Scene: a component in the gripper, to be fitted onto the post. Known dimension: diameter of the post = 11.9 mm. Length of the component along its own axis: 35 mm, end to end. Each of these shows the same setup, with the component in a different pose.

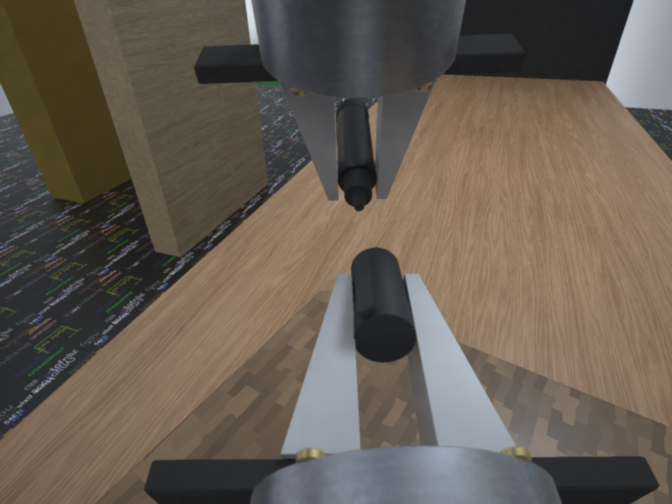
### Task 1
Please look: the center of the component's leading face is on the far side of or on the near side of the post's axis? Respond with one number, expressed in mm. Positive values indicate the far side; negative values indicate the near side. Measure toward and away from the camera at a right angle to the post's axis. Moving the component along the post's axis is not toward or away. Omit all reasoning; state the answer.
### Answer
+2

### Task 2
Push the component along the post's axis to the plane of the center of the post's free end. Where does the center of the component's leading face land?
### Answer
(369, 211)

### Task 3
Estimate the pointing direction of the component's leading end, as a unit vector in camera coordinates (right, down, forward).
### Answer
[0.01, -0.48, 0.88]

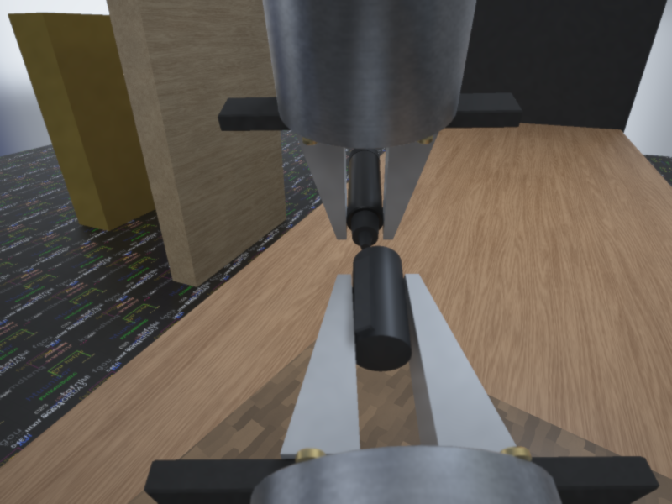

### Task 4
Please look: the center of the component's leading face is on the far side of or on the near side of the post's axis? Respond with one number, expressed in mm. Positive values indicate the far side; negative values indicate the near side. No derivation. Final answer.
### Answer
-13

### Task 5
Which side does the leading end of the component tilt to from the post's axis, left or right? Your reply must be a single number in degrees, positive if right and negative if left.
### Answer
0

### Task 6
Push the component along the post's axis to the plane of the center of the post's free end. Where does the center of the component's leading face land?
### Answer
(375, 219)

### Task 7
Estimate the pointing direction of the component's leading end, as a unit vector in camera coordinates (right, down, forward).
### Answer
[0.05, -0.65, 0.76]

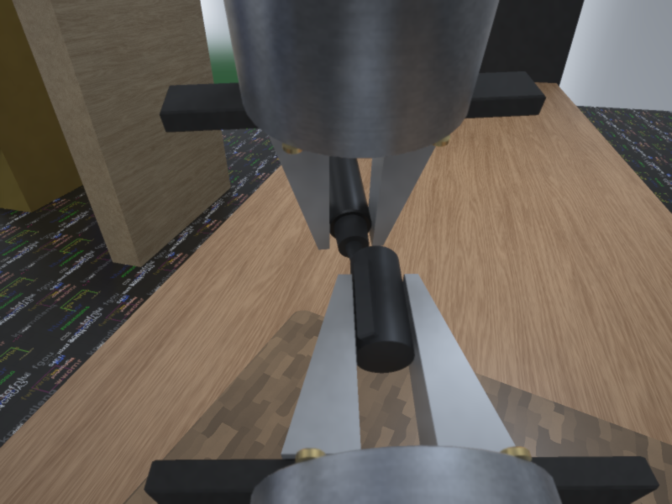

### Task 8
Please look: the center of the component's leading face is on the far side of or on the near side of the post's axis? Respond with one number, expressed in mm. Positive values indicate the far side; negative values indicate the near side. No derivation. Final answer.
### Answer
-1

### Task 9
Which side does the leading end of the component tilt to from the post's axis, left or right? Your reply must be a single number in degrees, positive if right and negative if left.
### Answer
+4

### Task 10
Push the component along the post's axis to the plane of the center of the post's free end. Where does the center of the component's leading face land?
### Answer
(373, 256)

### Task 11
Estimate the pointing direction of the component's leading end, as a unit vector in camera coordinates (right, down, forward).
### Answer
[-0.01, -0.70, 0.72]

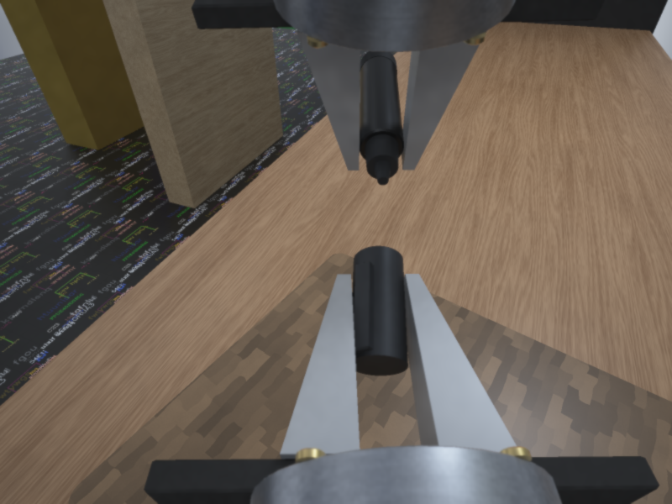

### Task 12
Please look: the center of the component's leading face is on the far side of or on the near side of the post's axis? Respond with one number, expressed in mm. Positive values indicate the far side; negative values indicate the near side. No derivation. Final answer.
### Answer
+13

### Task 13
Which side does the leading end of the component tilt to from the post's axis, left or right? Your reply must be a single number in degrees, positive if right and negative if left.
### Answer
+1

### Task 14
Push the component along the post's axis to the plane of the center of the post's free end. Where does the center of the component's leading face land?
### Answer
(376, 209)

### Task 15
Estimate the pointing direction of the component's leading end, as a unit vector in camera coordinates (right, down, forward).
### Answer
[0.06, -0.81, 0.58]

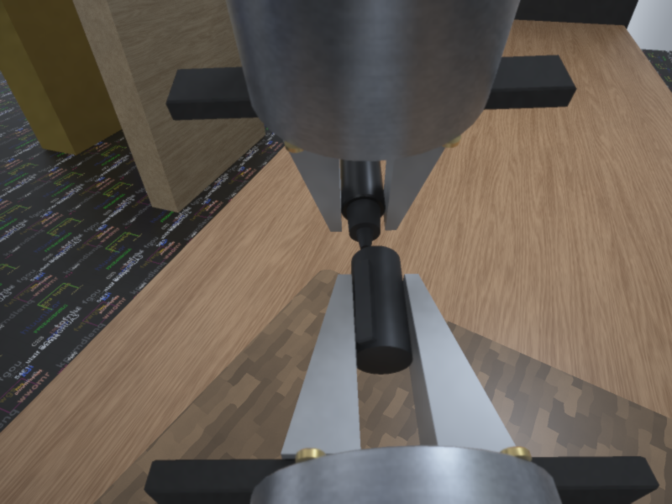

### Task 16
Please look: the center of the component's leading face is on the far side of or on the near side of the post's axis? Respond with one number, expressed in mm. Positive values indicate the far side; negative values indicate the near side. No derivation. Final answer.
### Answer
+1

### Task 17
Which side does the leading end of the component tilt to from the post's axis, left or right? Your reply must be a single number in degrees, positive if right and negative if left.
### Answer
+1

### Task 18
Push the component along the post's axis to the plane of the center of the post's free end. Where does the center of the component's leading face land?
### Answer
(374, 249)

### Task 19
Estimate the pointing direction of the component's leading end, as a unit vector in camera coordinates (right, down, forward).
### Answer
[0.01, -0.74, 0.68]

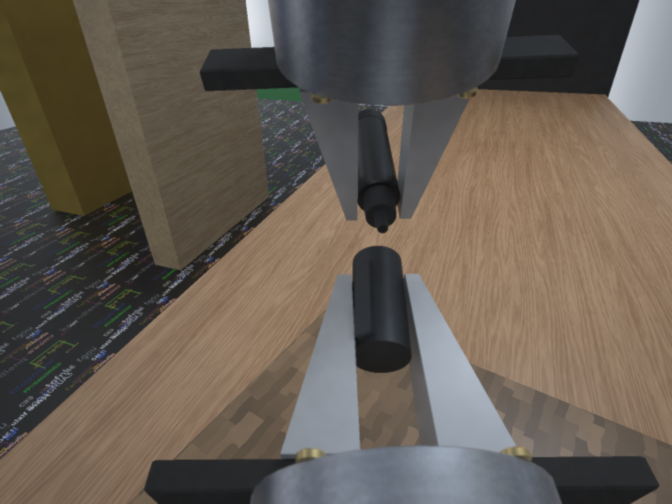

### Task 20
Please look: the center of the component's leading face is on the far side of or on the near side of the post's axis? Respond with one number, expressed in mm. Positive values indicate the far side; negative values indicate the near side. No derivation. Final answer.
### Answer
+5

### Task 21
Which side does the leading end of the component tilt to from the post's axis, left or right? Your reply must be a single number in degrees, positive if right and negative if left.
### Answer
+3

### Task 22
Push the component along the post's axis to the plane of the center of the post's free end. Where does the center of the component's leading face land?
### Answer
(374, 240)

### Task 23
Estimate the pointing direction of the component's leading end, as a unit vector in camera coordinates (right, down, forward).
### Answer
[0.04, -0.69, 0.72]

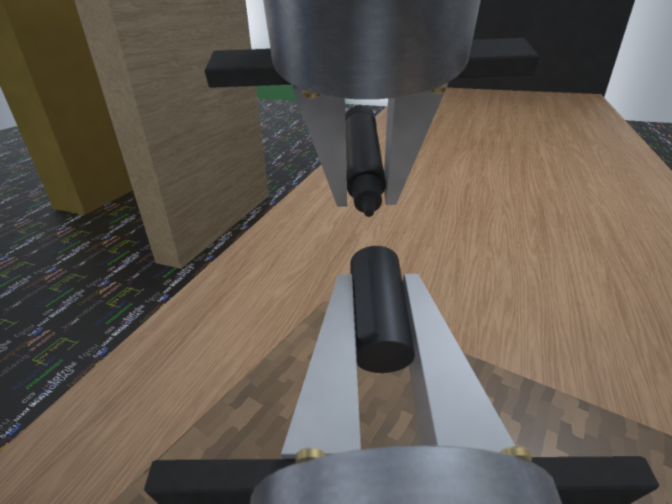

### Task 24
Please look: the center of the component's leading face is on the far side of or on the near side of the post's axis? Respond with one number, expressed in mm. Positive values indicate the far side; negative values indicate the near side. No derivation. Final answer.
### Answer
0

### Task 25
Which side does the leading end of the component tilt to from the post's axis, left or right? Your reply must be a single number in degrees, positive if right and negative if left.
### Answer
0

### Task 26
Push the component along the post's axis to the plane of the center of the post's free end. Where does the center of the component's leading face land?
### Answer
(369, 213)

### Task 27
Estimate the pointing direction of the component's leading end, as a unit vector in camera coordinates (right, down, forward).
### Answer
[-0.01, -0.70, 0.72]

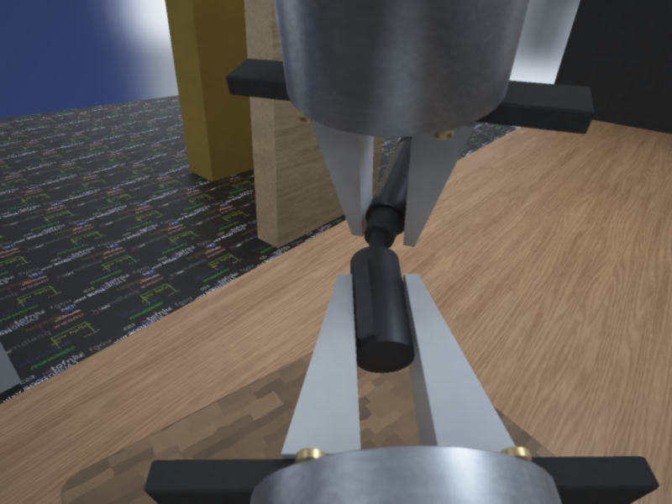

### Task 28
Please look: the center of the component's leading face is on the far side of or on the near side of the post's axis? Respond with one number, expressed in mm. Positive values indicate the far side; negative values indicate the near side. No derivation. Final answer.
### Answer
-2

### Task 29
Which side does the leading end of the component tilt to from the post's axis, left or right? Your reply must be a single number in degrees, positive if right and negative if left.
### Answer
-19

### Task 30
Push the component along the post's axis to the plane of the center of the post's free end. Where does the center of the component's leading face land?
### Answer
(379, 249)

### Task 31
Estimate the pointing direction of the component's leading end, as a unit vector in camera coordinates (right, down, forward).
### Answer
[-0.01, -0.70, 0.72]
